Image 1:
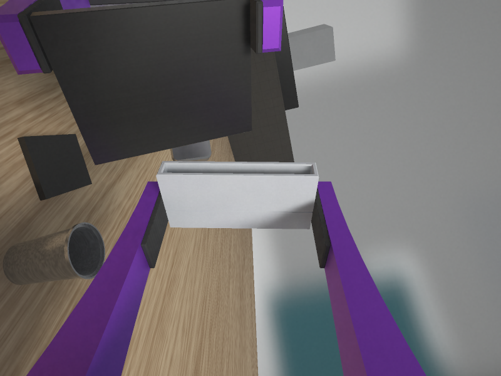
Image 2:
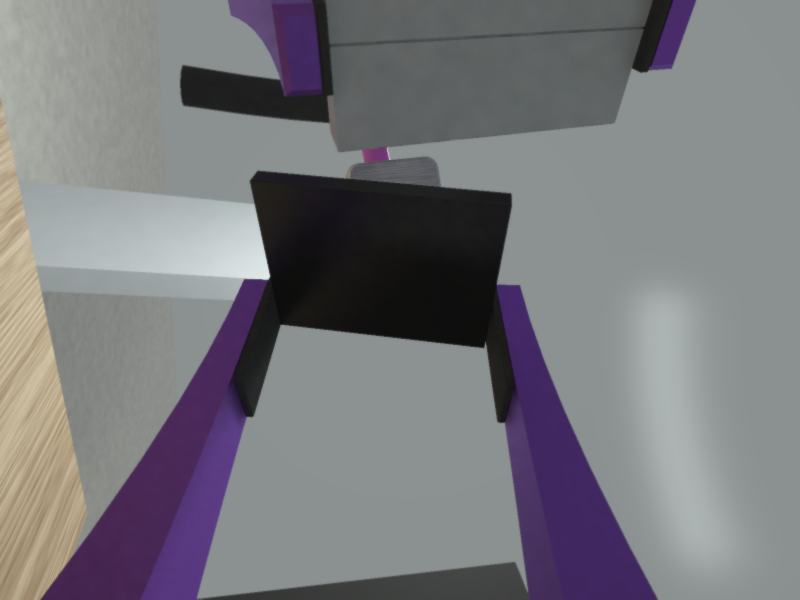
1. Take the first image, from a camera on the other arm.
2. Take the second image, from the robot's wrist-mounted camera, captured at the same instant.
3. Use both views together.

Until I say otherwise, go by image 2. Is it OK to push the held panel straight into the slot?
No. Roll the held panel 23 degrees clockwise, as seen from its rear end. Move the held panel 21.1 mm right and 8.5 mm away from the camera. Then guide it straight in.

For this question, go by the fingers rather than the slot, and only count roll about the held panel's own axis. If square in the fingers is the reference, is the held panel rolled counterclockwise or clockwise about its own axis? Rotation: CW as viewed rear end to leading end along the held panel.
Counterclockwise
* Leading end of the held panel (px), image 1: (177, 143)
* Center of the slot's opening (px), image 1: (237, 168)
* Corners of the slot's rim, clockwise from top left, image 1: (165, 163), (311, 164), (313, 173), (162, 171)
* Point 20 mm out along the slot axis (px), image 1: (235, 124)
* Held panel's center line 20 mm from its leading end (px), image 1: (167, 94)
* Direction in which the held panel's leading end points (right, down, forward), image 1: [0.01, 0.75, 0.66]
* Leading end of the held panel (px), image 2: (379, 186)
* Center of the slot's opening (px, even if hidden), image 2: (476, 128)
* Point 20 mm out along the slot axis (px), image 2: (467, 206)
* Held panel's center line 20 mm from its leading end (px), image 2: (380, 256)
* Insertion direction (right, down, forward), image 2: [0.02, -0.74, -0.67]
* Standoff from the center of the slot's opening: 10.7 mm
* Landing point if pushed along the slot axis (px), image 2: (378, 141)
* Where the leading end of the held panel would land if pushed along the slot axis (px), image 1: (182, 165)
